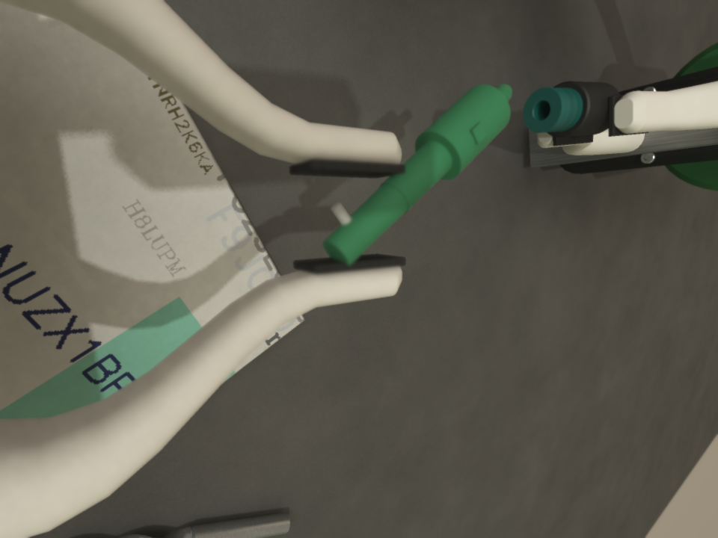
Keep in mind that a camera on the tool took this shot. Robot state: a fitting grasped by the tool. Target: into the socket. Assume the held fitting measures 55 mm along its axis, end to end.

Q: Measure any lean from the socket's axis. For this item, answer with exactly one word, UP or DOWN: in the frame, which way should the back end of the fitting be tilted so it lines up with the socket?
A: UP
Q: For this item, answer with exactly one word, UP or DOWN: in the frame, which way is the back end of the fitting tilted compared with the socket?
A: DOWN
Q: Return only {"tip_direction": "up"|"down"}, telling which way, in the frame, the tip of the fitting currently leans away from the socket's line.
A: {"tip_direction": "up"}
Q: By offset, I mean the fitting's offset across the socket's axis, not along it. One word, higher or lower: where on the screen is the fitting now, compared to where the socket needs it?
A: higher
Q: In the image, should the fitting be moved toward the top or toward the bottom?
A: Bottom
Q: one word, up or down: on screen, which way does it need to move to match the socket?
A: down
